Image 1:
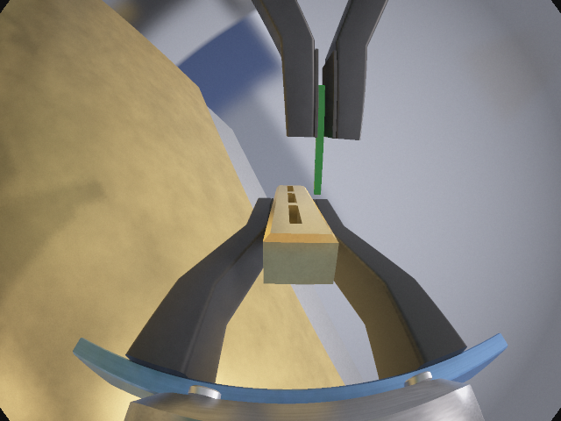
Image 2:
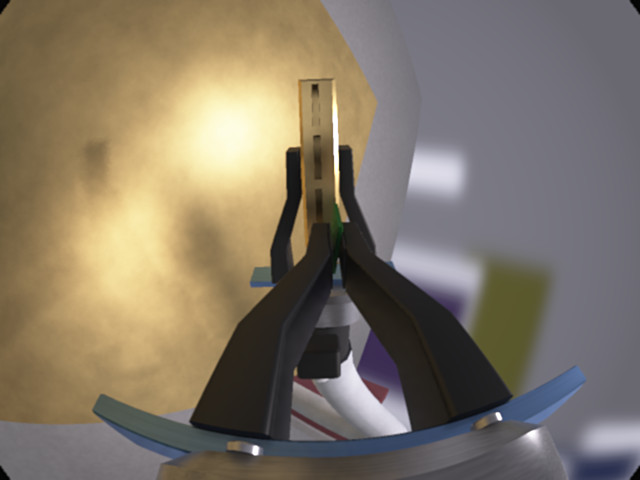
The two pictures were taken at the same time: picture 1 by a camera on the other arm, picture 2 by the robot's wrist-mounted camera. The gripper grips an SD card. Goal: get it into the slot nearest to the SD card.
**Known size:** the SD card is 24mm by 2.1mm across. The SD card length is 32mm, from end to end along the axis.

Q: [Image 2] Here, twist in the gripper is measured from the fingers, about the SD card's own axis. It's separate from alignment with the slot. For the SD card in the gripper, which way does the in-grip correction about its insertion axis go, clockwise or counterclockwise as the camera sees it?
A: counterclockwise
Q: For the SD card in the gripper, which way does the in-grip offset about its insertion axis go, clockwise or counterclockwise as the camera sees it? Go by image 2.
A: clockwise
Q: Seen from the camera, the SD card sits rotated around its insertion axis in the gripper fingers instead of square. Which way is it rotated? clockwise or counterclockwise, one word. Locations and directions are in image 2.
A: clockwise
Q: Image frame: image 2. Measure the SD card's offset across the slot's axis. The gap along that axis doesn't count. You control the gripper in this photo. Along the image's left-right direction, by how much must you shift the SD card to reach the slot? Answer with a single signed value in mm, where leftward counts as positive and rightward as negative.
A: +7.5 mm
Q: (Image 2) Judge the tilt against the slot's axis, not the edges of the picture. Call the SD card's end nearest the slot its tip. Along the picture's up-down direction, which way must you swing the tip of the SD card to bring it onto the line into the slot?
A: Downward
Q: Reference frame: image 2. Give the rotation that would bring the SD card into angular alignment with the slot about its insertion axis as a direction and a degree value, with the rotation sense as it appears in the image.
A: anticlockwise 8 deg
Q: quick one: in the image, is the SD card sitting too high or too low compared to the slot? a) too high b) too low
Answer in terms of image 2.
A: b
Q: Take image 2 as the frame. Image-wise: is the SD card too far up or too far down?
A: Too far down
